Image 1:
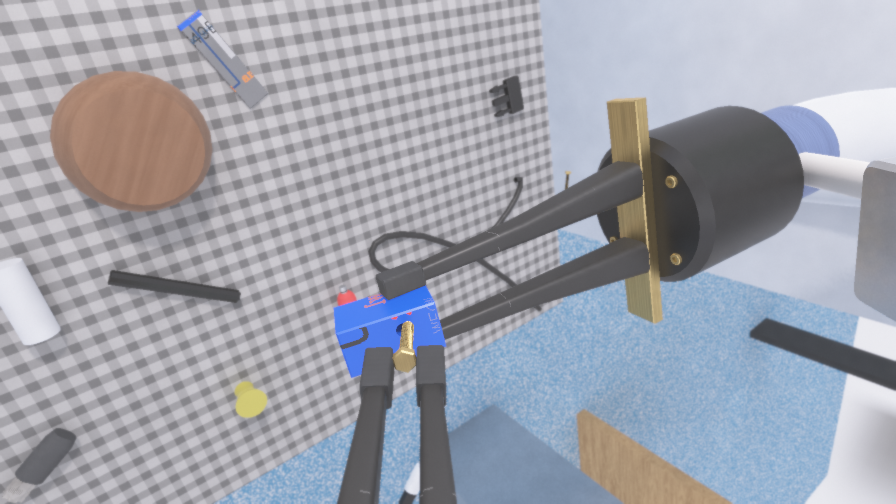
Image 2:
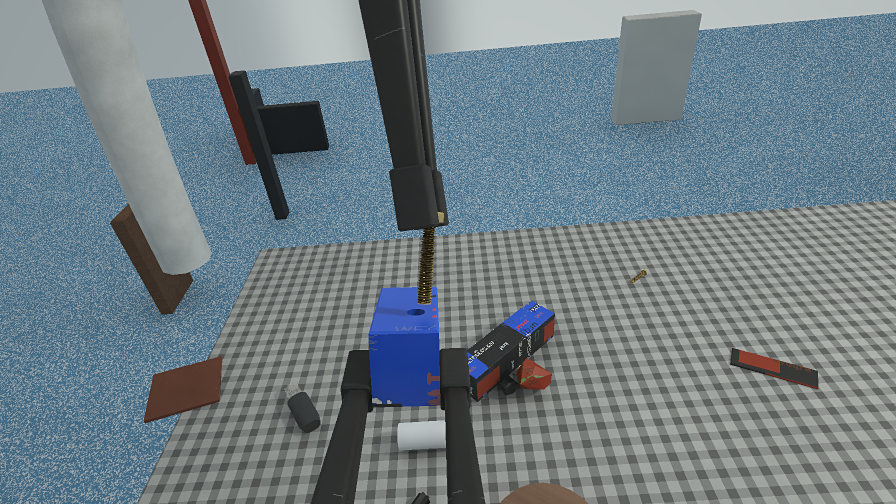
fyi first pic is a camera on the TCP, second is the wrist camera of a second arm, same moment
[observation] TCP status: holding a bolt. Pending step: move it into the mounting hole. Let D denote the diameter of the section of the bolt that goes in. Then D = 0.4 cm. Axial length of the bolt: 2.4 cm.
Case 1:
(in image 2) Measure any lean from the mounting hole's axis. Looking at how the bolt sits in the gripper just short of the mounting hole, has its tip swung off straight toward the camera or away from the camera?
Its tip has swung 11° toward the camera.

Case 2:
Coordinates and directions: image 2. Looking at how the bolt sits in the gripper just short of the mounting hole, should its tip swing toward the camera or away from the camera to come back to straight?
Its tip should swing 11° away from the camera.
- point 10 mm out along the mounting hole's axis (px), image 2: (414, 276)
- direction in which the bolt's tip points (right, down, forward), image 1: [-0.04, -0.26, 0.96]
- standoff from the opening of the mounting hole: 3.1 mm
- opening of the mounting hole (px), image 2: (415, 312)
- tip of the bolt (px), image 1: (408, 326)
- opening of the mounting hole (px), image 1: (403, 329)
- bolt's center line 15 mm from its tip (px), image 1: (406, 347)
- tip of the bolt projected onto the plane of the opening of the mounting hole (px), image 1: (406, 322)
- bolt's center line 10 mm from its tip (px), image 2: (426, 266)

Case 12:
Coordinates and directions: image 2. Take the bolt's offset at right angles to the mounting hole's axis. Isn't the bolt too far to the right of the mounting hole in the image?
Yes

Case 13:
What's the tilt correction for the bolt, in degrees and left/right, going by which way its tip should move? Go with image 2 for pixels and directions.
6° right

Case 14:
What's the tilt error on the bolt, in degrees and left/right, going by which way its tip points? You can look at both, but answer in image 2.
6° left
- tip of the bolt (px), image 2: (423, 303)
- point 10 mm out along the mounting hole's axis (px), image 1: (408, 344)

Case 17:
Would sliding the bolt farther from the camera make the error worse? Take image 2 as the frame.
No

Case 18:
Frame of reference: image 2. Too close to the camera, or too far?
Too close.
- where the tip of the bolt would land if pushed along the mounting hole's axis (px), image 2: (424, 314)

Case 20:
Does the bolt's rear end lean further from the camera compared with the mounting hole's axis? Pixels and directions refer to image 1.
no

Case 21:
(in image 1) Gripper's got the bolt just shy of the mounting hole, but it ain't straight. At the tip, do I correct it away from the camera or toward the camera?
Toward
